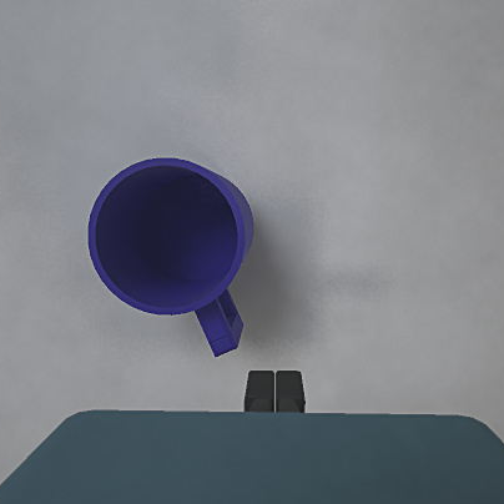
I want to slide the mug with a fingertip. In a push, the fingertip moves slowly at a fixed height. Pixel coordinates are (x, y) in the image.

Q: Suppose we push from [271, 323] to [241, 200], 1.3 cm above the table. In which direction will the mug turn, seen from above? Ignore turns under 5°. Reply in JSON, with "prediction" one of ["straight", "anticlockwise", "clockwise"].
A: {"prediction": "anticlockwise"}
